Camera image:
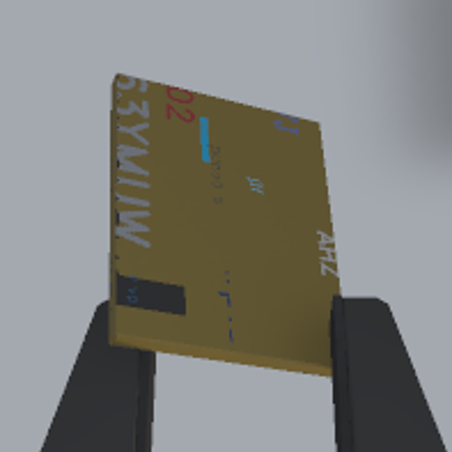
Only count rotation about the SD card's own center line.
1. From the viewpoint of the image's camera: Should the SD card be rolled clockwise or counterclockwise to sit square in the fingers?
counterclockwise
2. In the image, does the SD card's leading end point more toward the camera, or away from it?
away
